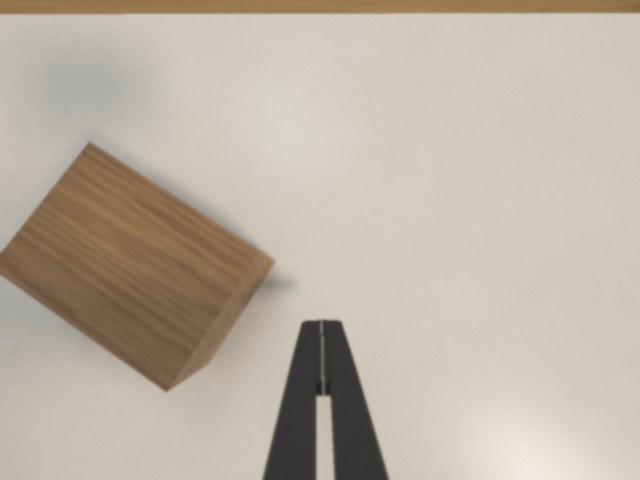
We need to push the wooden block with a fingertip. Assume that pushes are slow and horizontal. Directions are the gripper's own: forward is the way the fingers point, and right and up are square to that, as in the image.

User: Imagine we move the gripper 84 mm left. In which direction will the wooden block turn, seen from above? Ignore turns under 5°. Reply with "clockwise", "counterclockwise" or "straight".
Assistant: clockwise
